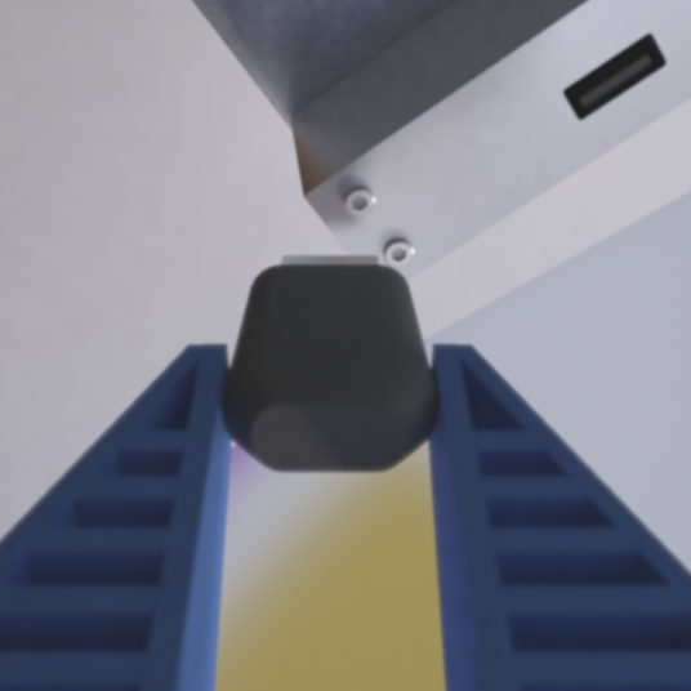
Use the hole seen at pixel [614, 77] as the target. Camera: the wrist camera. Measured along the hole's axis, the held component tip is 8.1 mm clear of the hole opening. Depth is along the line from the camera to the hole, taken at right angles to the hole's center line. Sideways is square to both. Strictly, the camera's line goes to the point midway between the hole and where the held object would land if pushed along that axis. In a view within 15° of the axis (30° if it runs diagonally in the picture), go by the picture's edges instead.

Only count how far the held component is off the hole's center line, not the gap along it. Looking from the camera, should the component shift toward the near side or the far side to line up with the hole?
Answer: Near side
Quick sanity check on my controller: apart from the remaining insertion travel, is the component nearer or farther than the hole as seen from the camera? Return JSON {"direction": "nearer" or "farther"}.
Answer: {"direction": "farther"}
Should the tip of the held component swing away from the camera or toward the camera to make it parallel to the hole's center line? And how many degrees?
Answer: 14° toward
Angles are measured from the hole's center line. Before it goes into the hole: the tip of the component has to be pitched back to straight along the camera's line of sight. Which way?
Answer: Toward the lens
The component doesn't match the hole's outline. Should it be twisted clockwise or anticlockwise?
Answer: anticlockwise
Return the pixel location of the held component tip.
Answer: (330, 272)
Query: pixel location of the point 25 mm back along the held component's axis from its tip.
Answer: (330, 335)
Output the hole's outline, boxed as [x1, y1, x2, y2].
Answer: [560, 30, 668, 122]
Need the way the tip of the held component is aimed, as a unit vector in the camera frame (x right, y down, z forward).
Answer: [0.00, -0.33, 0.94]
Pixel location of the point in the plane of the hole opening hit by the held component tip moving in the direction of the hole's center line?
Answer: (324, 242)
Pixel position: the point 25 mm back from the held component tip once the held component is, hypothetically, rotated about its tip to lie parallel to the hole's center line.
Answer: (351, 383)
